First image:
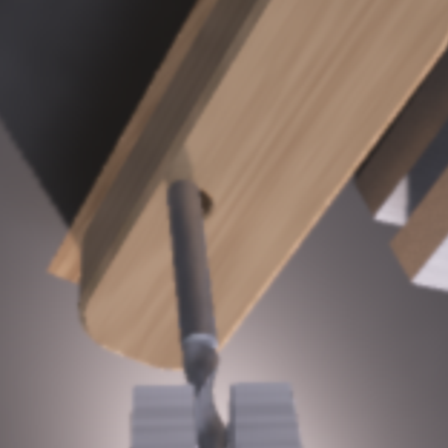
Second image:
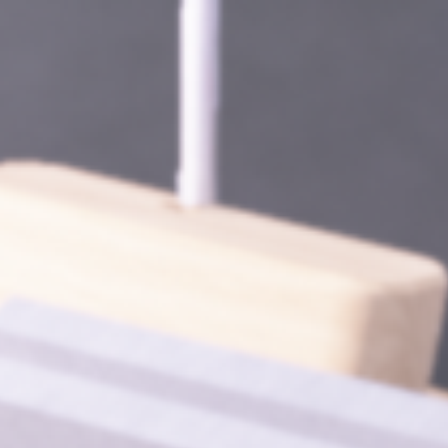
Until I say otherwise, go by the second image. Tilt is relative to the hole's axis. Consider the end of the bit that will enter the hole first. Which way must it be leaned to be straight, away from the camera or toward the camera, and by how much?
Toward the camera, 2°

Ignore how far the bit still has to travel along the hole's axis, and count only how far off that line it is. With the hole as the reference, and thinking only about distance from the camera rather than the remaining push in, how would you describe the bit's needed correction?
Closer to the camera

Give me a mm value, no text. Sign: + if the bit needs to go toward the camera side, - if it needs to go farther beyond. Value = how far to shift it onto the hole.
2.0

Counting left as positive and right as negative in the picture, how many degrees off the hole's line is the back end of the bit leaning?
8°

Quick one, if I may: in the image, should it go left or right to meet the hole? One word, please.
left

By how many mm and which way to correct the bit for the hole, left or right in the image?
3.2 mm left

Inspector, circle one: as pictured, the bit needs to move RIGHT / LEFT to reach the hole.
Left
